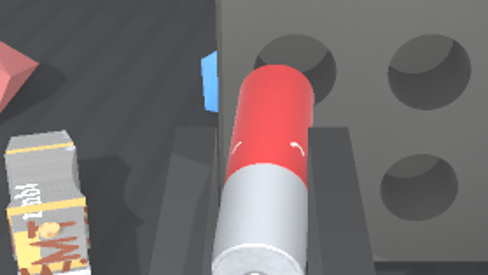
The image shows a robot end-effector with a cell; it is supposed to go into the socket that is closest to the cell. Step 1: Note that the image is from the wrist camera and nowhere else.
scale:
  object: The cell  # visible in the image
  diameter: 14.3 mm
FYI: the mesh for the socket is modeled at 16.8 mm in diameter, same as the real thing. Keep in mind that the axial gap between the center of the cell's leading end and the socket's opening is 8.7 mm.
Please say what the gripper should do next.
Swing the cell's rear end 4.7 degrees to the right and 7.7 degrees toward the viewer, pivoting on its tip. Move the cell 4 mm to the right. Then guide it straight in.
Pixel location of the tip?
(276, 94)
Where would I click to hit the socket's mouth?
(295, 72)
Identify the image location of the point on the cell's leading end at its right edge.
(313, 94)
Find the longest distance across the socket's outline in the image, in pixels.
83 px
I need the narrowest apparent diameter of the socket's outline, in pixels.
76 px
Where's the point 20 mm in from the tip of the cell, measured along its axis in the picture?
(269, 157)
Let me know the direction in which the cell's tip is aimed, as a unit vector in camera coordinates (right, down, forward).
[0.07, -0.56, 0.83]
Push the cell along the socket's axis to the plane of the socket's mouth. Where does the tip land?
(276, 76)
